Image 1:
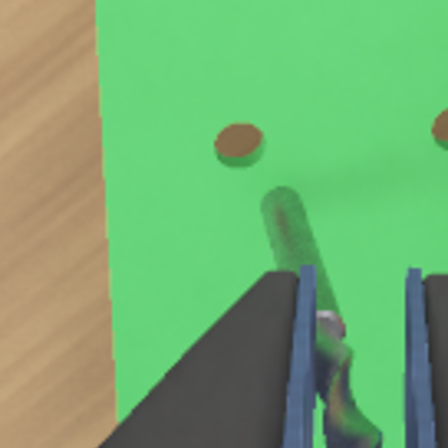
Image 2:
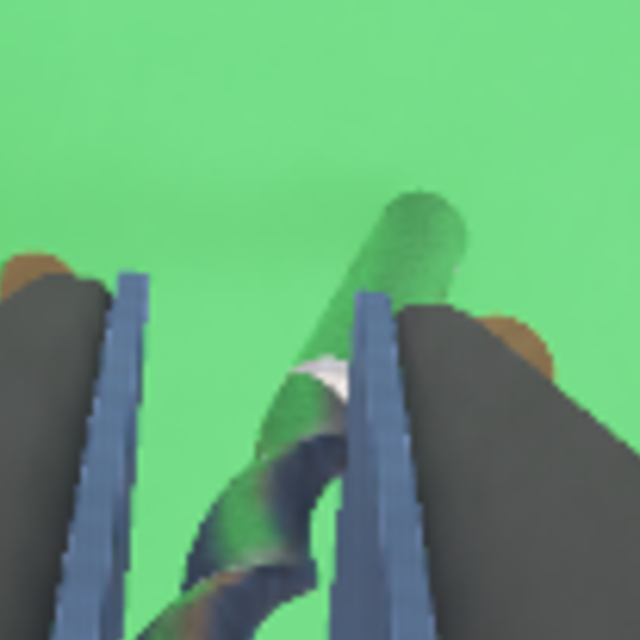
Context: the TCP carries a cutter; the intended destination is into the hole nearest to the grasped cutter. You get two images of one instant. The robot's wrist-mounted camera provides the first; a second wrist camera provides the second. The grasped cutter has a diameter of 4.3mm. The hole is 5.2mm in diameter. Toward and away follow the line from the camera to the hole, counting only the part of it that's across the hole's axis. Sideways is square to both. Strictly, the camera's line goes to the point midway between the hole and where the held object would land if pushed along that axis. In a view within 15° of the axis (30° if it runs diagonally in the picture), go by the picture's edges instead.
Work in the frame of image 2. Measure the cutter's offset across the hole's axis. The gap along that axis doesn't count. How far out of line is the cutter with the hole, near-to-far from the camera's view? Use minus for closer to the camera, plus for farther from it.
-4.5 mm
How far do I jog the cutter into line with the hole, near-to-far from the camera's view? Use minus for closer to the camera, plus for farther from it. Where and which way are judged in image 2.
+4.5 mm
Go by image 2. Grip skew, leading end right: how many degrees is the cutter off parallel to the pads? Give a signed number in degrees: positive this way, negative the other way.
+12
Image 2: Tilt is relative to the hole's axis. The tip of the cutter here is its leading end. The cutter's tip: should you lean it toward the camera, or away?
away
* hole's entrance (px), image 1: [239, 145]
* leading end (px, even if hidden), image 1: [280, 204]
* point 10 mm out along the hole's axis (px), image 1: [251, 195]
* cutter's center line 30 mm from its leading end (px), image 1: [334, 378]
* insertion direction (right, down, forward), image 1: [-0.17, -0.28, 0.95]
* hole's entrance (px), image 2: [498, 371]
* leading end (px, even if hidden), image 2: [423, 234]
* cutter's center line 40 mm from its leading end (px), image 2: [233, 607]
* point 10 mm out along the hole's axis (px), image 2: [473, 438]
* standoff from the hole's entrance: 1.3 mm
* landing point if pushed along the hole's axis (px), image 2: [427, 227]
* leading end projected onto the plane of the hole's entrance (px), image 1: [278, 197]
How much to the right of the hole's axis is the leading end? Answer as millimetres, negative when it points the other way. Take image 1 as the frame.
+2.4
